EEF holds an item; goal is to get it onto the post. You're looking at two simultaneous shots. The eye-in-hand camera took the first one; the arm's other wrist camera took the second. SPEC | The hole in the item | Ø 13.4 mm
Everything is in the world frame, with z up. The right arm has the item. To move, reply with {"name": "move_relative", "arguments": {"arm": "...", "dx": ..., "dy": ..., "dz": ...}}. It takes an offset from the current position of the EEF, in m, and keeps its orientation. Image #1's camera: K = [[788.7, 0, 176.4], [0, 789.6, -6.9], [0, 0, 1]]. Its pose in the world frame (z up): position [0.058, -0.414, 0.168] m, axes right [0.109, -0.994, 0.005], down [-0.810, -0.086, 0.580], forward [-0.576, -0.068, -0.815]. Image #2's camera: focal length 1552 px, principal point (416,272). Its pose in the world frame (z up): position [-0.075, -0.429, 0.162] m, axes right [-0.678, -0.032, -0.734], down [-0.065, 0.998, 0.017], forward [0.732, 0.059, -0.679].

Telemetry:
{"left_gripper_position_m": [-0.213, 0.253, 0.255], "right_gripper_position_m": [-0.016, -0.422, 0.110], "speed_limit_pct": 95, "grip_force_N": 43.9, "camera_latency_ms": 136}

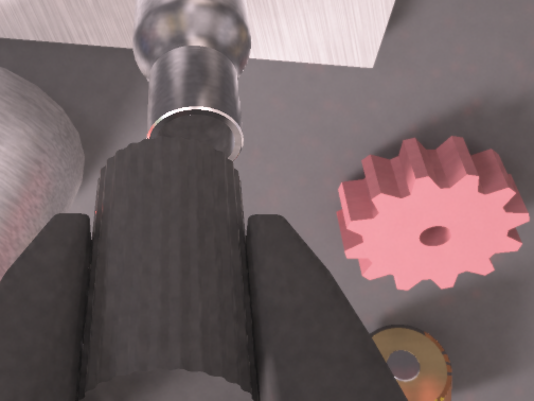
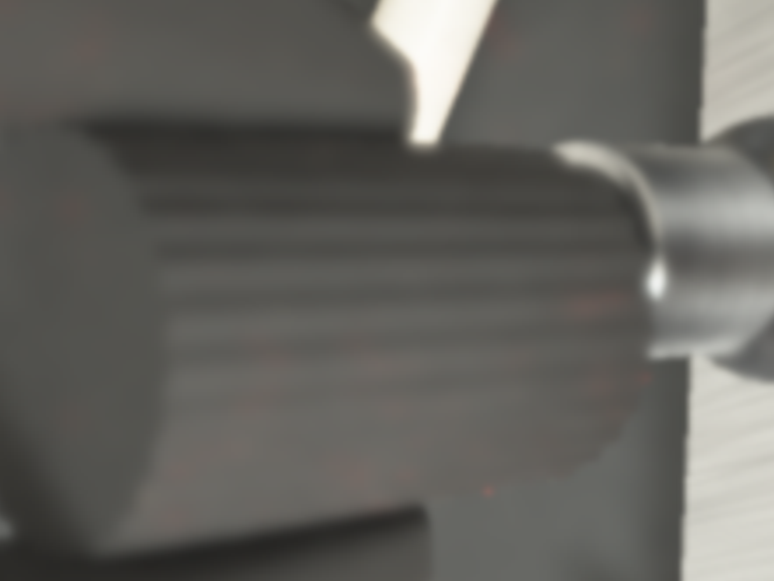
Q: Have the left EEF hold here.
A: {"name": "move_relative", "arguments": {"arm": "left", "dx": 0.000, "dy": 0.000, "dz": 0.000}}
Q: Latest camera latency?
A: 136 ms
